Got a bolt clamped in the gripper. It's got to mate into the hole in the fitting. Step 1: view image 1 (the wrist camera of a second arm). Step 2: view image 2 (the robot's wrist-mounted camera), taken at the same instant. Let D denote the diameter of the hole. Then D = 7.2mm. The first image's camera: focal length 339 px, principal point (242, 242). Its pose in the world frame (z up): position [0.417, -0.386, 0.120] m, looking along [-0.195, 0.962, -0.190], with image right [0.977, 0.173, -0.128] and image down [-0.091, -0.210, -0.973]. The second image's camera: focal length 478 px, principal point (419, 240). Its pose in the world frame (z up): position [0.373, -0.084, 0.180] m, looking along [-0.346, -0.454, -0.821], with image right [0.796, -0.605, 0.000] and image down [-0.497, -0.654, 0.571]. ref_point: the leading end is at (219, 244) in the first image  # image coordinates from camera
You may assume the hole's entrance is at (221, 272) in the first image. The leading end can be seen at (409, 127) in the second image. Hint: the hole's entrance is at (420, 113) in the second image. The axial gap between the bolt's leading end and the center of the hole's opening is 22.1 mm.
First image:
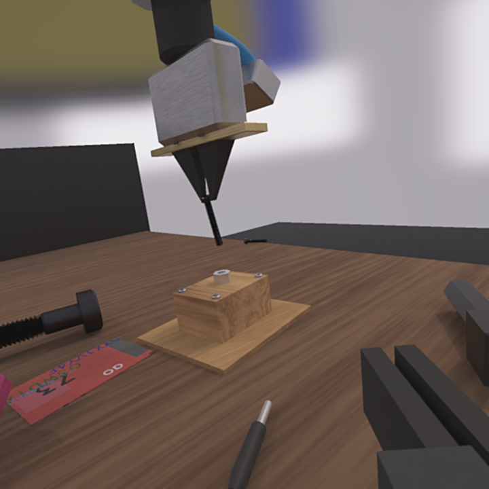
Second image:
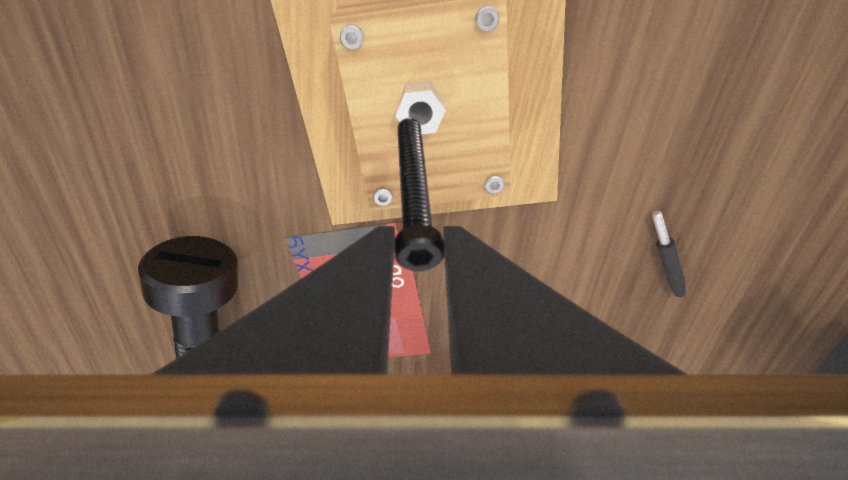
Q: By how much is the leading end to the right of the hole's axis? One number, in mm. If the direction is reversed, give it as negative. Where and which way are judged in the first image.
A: 1.8
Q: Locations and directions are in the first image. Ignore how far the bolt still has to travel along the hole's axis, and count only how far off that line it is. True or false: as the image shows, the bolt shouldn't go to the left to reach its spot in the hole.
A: False
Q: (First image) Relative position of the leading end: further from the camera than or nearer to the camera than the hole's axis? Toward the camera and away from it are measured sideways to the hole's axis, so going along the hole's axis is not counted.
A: further
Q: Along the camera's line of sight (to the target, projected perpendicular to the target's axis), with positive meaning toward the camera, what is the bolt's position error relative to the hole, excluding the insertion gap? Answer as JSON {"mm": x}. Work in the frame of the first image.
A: {"mm": -5.0}
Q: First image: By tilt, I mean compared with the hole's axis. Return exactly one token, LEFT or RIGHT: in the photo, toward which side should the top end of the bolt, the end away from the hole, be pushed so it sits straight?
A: RIGHT
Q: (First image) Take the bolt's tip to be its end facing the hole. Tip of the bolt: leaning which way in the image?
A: Right
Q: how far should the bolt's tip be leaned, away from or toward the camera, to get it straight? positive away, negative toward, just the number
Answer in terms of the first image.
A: -10°
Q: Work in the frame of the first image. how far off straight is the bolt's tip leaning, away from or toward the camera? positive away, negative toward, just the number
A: +10°
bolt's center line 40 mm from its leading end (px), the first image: (206, 199)
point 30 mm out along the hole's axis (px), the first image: (216, 236)
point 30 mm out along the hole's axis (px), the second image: (420, 157)
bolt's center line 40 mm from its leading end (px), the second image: (419, 246)
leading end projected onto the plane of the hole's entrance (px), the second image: (410, 98)
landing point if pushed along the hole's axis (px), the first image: (223, 270)
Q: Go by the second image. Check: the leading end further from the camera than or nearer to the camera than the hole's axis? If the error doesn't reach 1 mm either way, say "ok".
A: nearer
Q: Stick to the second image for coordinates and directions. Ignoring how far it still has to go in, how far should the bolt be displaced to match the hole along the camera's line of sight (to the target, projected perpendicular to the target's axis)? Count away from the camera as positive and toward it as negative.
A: +4.4 mm
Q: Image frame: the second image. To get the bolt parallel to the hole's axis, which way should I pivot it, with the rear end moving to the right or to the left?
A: left
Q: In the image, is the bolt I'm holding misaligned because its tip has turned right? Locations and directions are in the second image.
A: No
